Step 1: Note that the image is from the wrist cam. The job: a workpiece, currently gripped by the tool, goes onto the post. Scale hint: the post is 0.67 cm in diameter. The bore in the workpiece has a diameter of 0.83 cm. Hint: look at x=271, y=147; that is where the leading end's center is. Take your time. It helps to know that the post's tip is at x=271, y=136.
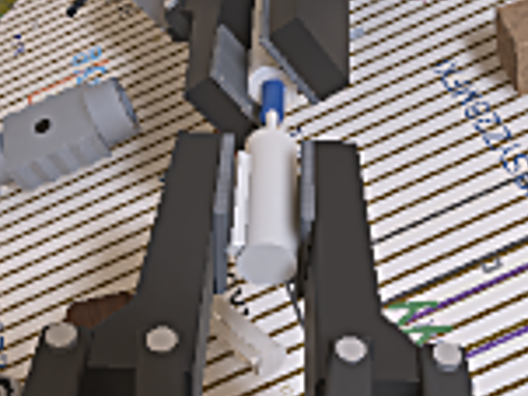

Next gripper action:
Move the workpiece 4 mm further from the camera. Then guide it straight on.
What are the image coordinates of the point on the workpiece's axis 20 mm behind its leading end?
x=269, y=204
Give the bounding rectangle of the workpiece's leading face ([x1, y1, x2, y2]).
[245, 126, 297, 168]
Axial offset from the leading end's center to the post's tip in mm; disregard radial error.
10 mm
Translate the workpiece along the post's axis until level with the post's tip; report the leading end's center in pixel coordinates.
x=272, y=122
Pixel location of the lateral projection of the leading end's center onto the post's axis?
x=269, y=161
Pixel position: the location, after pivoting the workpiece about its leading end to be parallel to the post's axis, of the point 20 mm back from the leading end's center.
x=268, y=204
